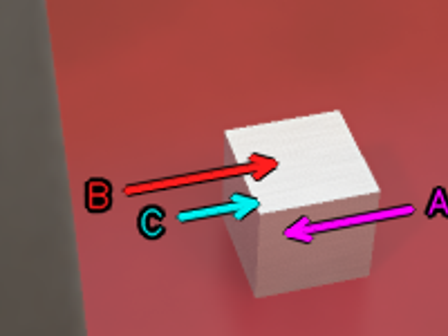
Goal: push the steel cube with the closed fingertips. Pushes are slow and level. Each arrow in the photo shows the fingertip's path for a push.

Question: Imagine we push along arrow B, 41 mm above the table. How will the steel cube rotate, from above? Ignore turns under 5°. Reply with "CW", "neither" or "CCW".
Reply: CW

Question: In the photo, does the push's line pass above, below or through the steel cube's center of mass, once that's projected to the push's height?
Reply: Above it

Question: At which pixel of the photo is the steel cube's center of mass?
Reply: (297, 203)

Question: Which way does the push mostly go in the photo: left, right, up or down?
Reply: right

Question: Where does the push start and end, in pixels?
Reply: From (127, 190) to (272, 163)
